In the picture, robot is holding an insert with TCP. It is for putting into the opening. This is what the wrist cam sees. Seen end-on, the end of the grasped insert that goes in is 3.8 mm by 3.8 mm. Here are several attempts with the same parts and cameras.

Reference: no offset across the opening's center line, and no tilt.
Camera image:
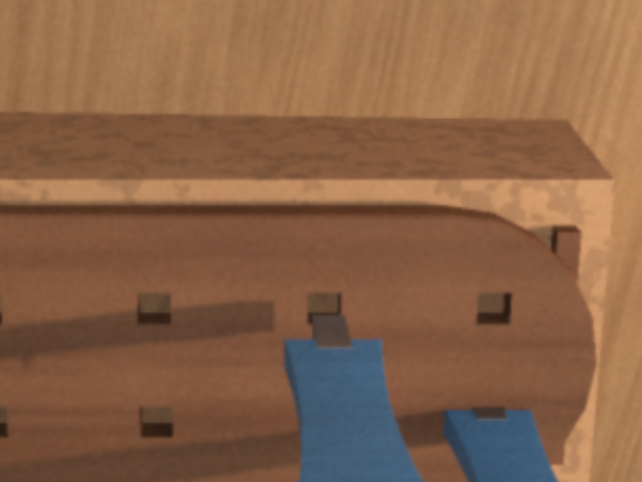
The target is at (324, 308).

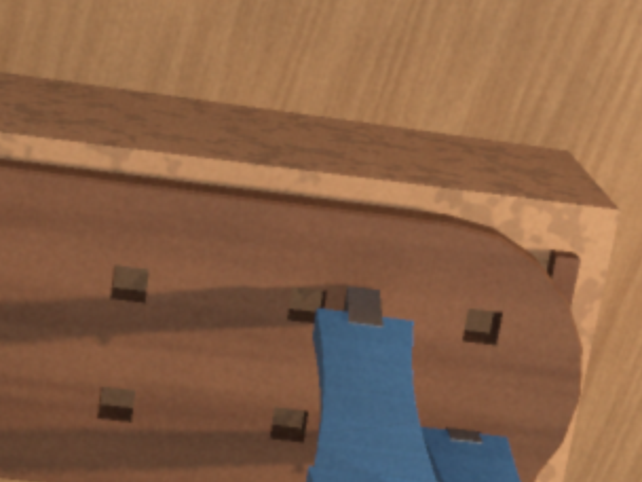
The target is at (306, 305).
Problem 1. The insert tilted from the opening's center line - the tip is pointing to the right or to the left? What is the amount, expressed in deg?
right, 4.9°
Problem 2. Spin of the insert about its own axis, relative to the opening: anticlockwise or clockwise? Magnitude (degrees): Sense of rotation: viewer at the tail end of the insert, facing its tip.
anticlockwise, 0.5°
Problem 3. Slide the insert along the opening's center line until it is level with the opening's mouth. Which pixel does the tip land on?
(360, 301)
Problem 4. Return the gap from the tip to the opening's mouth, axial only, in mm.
0.4 mm

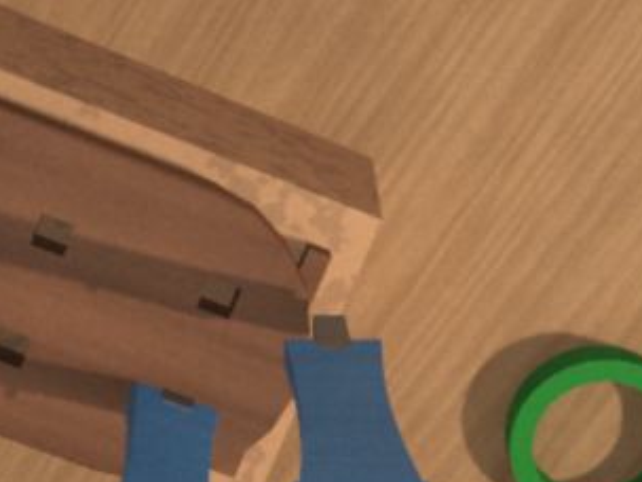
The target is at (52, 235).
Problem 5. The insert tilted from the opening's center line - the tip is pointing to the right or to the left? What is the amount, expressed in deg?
0.0°
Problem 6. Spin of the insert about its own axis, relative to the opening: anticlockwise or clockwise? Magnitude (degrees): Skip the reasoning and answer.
anticlockwise, 21.9°
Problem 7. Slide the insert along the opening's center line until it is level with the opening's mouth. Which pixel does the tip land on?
(327, 324)
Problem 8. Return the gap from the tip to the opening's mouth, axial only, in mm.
2.0 mm
